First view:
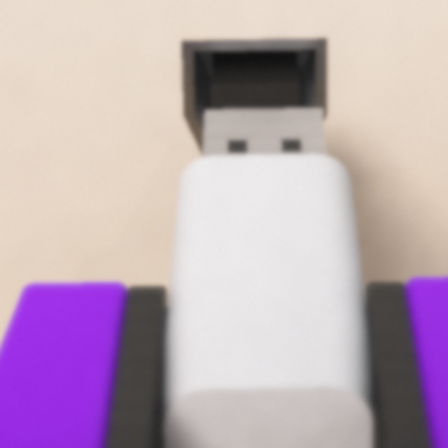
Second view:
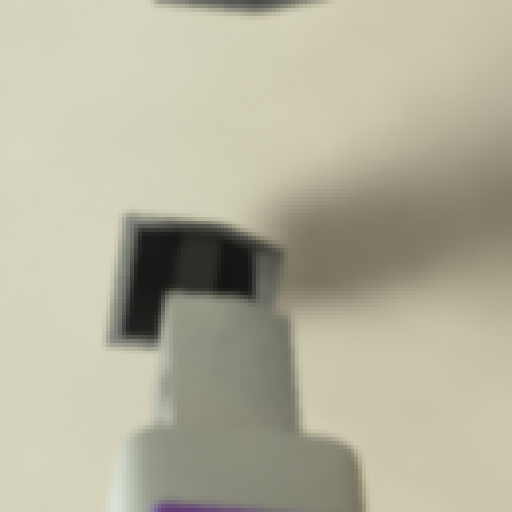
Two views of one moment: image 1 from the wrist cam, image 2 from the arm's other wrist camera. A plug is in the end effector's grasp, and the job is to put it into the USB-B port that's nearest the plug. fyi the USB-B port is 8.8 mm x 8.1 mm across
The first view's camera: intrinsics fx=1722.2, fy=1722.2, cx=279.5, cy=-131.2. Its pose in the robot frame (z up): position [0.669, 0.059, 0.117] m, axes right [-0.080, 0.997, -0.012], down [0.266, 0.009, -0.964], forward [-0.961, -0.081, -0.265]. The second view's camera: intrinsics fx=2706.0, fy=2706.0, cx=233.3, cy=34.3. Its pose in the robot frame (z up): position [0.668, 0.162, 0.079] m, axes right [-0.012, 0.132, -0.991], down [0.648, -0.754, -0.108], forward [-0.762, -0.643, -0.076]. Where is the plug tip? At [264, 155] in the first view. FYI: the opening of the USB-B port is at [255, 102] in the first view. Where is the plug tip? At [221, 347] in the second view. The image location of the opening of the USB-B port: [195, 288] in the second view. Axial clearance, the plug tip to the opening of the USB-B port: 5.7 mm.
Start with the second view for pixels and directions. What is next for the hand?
Swing the plug's rear end 3° to the left, pivoting on its tip. Shift the plug 0.0016 m to the left. Then guide it straight in.
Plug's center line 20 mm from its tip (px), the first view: [266, 316]
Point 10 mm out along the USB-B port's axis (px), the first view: [255, 161]
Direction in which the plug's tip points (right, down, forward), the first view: [-0.02, -0.31, 0.95]
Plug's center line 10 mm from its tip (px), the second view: [229, 469]
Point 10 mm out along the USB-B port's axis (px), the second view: [193, 403]
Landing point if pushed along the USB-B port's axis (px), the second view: [222, 283]
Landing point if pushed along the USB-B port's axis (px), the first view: [263, 121]

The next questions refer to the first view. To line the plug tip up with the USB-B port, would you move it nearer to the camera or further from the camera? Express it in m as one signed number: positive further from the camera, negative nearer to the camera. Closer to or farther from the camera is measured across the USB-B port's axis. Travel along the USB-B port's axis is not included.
-0.0015
